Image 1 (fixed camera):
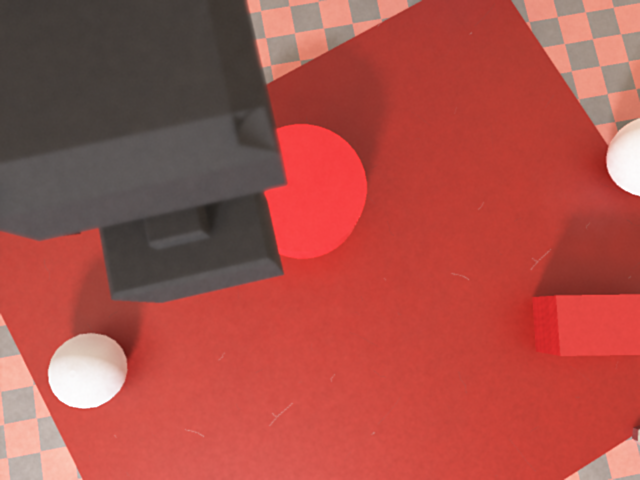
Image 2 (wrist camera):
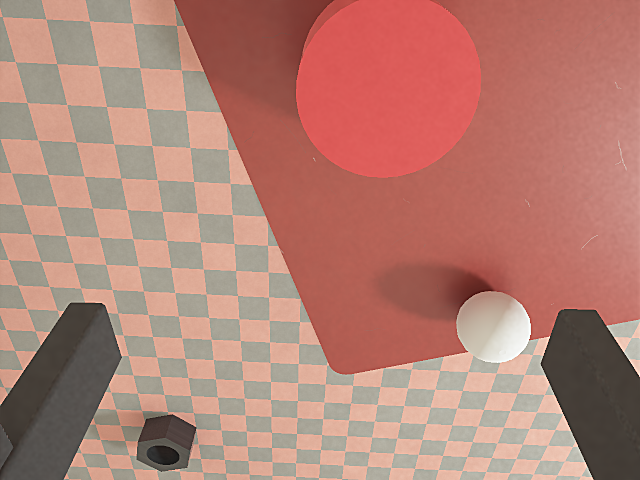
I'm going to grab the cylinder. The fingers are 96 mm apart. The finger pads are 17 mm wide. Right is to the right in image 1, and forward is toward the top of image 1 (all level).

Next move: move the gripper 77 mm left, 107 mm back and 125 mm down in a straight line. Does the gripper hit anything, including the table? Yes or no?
Yes
